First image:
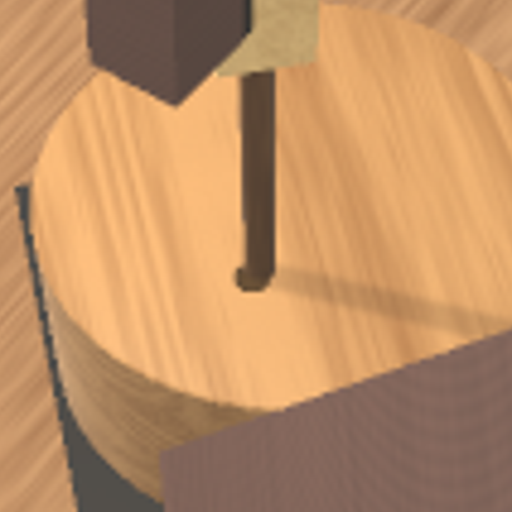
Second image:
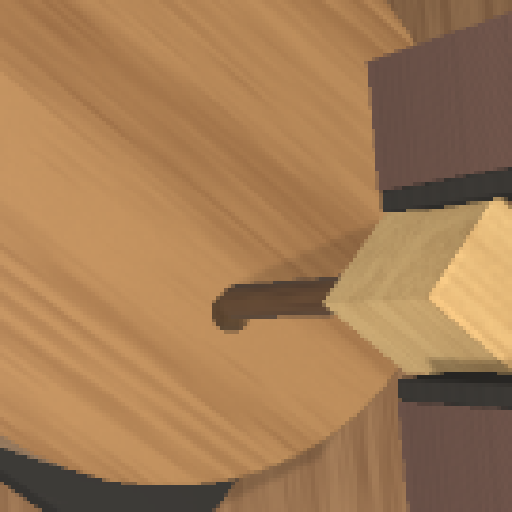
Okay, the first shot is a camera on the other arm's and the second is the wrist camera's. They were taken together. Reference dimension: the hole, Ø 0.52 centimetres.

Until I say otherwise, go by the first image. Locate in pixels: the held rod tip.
(259, 268)
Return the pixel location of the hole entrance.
(252, 277)
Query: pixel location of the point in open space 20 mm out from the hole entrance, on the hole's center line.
(248, 182)
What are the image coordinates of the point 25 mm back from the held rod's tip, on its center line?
(258, 146)
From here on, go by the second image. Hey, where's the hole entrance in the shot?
(231, 311)
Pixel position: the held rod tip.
(236, 301)
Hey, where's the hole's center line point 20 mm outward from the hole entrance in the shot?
(291, 309)
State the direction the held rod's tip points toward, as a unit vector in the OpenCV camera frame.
[-0.52, 0.09, 0.85]
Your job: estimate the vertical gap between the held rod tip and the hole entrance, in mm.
1.1
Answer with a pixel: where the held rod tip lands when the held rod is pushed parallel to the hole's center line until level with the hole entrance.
(234, 302)
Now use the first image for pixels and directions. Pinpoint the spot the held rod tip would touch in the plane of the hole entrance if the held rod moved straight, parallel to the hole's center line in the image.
(260, 273)
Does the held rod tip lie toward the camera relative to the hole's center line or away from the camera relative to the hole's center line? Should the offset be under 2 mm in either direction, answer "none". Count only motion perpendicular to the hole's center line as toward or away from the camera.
none
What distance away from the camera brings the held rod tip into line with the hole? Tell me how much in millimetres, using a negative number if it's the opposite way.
-0.7
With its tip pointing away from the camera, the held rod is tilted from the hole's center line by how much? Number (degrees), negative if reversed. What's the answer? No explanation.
0
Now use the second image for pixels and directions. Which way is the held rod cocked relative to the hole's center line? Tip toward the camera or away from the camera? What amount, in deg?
1° toward
